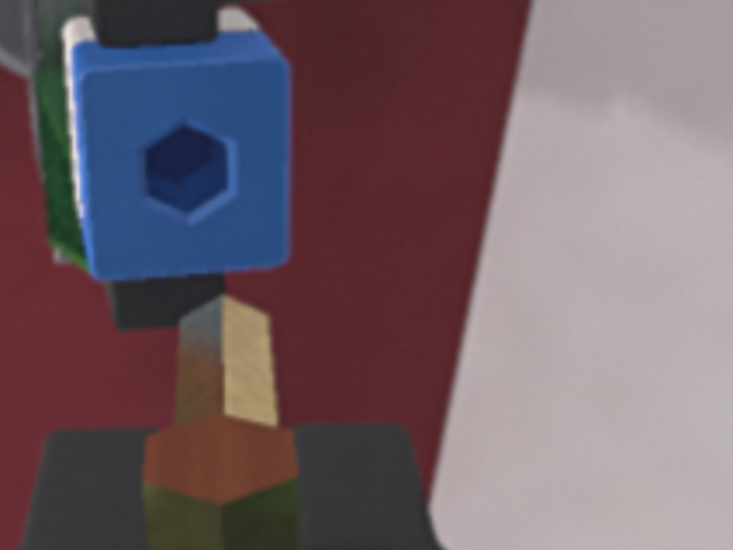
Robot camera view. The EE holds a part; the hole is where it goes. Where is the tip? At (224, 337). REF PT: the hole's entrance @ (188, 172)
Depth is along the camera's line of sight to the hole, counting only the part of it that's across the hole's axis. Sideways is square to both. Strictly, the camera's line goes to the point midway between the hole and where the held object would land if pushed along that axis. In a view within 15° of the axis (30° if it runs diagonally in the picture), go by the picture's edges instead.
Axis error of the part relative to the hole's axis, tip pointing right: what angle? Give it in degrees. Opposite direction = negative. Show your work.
Tip at (224, 337)
30 mm back along its center line: (228, 524)
If it were straight, that would be at (295, 519)
The difference has a component of 63.3 px left
At about 14.08 px/mm, that's 63.3 / 14.08 = 4.5 mm
Its back end leans asin(4.5 / 30) = 9° that way, so its tip points right
Final answer: 9

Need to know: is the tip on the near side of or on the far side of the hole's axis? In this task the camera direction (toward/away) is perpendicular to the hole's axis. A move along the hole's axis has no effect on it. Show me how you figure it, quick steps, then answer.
Tip at (224, 337), hole at (188, 172)
Gap along the axis ≈ 21.0 mm
Pushed straight in, it lands at (191, 252)
Its miss has a component of 75.2 px to the far side
Scale that way ≈ 8.89 px/mm
Offset = 75.2 / 8.89 = 8.5 mm
Final answer: far side

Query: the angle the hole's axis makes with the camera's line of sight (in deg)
20°
